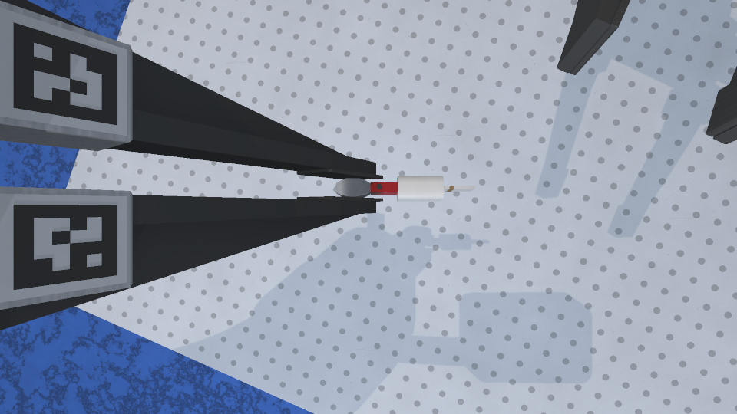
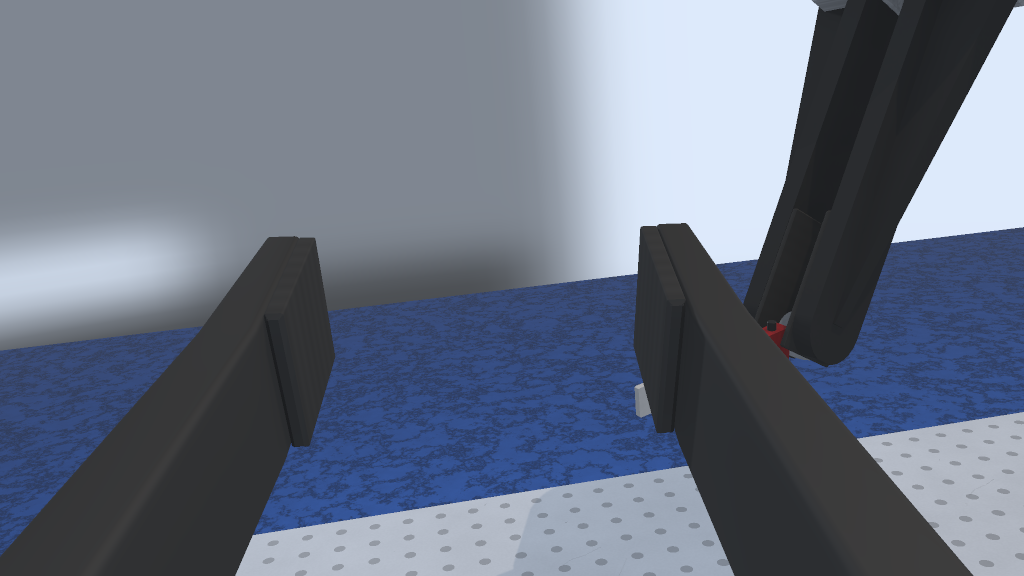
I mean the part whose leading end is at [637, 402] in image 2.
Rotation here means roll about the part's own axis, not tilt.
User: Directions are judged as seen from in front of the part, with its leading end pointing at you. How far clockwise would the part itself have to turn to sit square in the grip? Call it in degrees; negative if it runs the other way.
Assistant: -6

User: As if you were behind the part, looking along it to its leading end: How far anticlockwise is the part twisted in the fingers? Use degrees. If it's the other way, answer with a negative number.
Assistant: +6

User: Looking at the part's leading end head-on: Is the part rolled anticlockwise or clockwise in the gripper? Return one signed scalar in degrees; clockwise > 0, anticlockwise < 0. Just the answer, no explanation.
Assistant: +6
